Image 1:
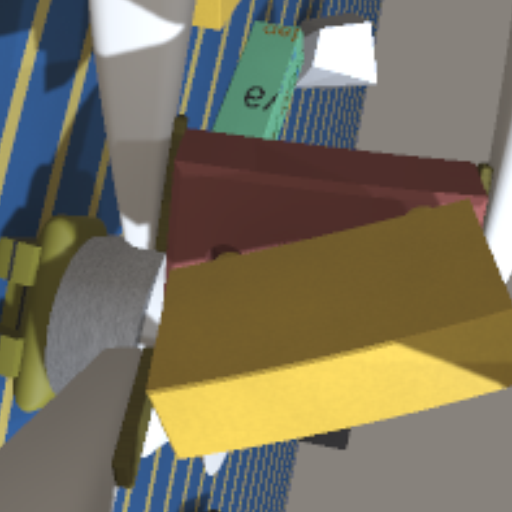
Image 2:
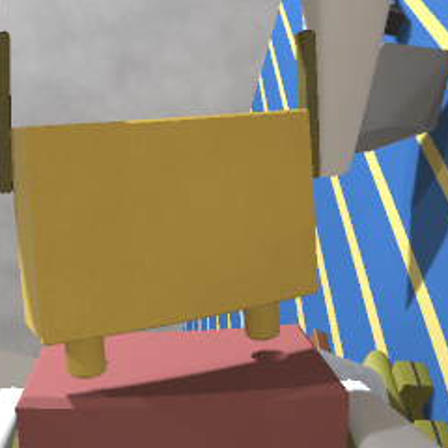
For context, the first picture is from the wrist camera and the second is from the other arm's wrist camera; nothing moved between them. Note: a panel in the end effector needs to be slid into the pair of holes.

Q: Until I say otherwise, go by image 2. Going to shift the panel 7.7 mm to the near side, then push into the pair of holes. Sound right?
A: Not yet. That move goes the wrong way. Tilt the panel's back end 2.1° right, pivoting on its leading end. Twist it 22.0° clockwise, as seen from its back end. Shift the panel 7.7 mm to the far side. Then guide it straight in.
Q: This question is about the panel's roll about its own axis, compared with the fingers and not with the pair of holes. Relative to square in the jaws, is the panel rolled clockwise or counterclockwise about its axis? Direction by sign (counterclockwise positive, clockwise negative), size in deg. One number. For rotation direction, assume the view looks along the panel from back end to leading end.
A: 12.4
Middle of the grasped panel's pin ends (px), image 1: (325, 245)
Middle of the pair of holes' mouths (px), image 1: (318, 272)
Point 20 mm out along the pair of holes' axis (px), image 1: (318, 338)
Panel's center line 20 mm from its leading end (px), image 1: (332, 312)
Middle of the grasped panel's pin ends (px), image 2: (179, 355)
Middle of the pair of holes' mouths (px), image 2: (180, 360)
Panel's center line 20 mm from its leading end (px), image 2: (171, 238)
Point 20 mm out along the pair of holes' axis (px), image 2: (176, 252)
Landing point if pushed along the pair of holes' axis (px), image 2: (180, 376)
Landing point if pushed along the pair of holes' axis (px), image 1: (325, 233)
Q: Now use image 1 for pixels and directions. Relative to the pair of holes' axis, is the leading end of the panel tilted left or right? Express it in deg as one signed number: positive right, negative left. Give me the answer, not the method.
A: -2.0
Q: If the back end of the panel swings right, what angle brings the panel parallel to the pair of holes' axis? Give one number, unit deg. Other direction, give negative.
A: -2.0
